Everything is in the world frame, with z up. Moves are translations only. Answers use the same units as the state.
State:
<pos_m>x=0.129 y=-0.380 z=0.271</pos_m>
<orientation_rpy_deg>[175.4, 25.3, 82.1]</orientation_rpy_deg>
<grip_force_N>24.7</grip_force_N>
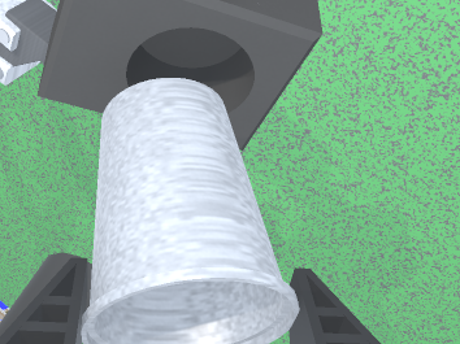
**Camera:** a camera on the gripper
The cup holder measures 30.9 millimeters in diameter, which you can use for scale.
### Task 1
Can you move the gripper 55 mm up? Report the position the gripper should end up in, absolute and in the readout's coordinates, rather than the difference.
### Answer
x=0.129 y=-0.380 z=0.326
